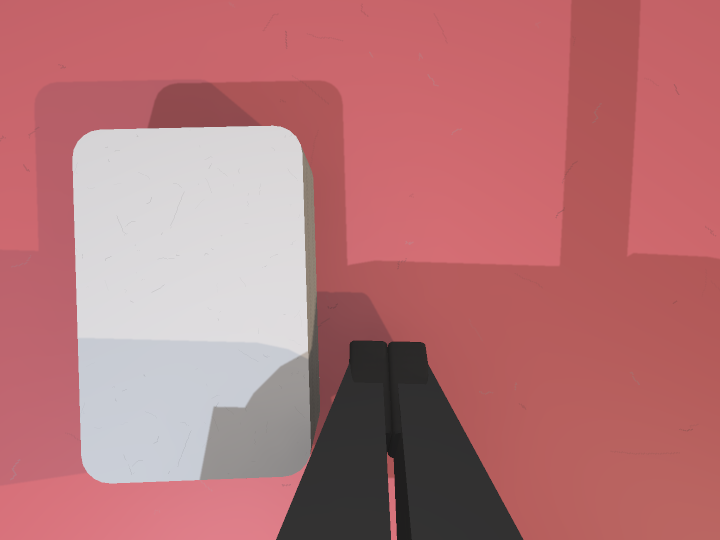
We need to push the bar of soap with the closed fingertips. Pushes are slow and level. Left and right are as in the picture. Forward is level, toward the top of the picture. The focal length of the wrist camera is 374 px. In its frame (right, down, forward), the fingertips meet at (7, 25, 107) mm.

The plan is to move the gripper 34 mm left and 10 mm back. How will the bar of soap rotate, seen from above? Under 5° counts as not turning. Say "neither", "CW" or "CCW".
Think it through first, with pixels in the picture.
The push goes from (385, 356) to (265, 392).
In the picture, it goes mostly left.
The center of mass is at (211, 299). Projected to the push's height, it's at (217, 298).
The push's line passes below the center of mass.
Pushing left, below the center of mass, turns it clockwise.
Answer: CW
